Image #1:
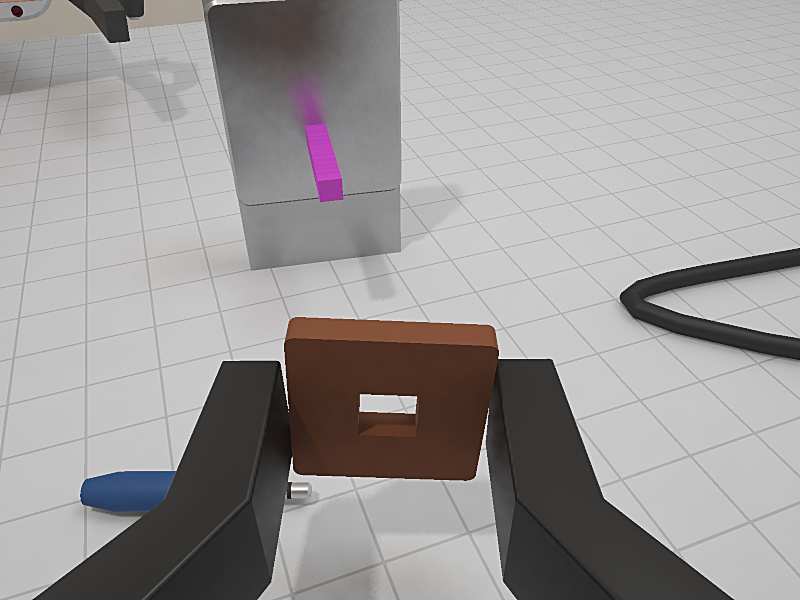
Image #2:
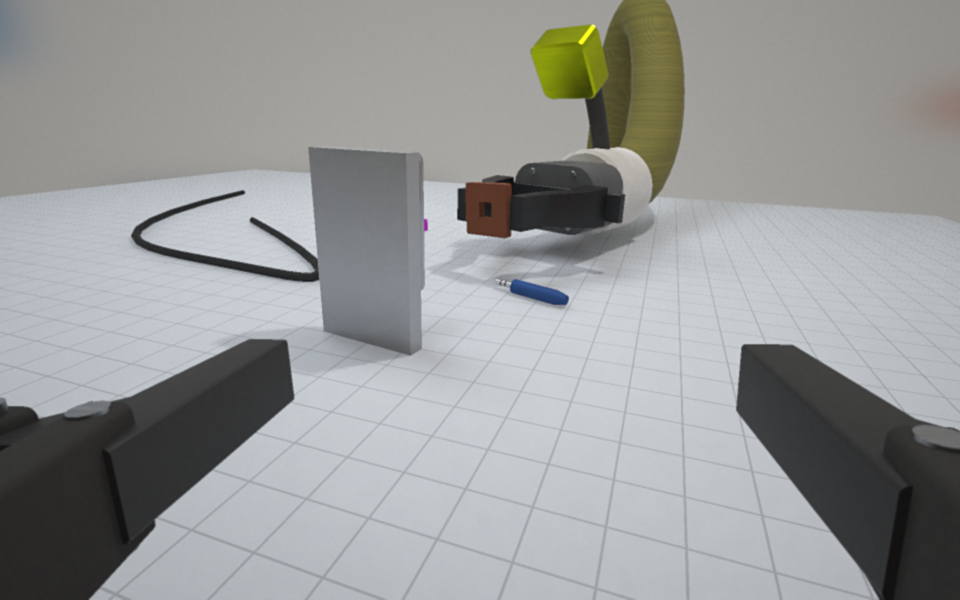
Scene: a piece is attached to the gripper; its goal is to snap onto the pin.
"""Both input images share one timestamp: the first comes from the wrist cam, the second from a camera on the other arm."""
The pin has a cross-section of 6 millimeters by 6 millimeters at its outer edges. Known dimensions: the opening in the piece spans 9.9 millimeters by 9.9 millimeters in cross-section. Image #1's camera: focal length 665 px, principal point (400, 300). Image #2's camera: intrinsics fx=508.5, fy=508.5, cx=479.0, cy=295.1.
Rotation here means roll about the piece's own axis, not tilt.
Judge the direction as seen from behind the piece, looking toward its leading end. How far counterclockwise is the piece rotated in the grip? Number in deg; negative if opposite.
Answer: -4
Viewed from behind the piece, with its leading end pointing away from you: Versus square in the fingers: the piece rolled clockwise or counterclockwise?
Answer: Clockwise
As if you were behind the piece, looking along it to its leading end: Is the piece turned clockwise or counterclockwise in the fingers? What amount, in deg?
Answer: Clockwise, 4°
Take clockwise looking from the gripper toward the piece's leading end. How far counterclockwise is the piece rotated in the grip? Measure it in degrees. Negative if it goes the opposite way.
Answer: -4
